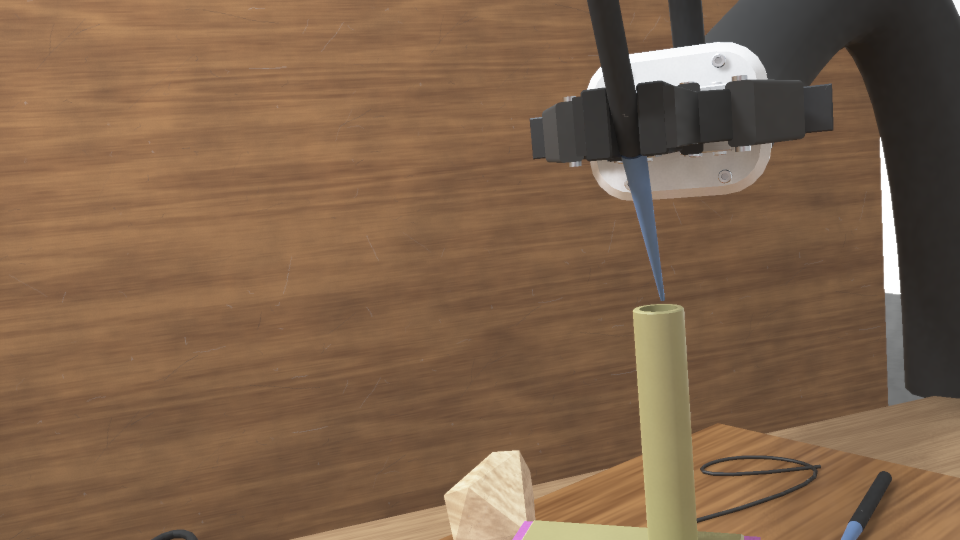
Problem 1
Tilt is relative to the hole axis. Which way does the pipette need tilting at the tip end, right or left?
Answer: Left

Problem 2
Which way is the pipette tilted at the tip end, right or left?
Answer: Right

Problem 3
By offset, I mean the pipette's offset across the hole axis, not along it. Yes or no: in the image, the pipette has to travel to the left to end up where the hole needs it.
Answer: Yes

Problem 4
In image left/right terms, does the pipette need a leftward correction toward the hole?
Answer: Yes

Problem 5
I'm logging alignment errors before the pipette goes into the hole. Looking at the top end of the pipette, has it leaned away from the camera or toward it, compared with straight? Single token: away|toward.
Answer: toward

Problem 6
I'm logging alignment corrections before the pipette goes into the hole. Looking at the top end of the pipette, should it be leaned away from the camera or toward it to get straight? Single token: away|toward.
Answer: away

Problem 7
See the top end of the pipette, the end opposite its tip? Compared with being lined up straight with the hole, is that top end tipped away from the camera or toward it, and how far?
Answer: Toward the camera, 33 degrees.
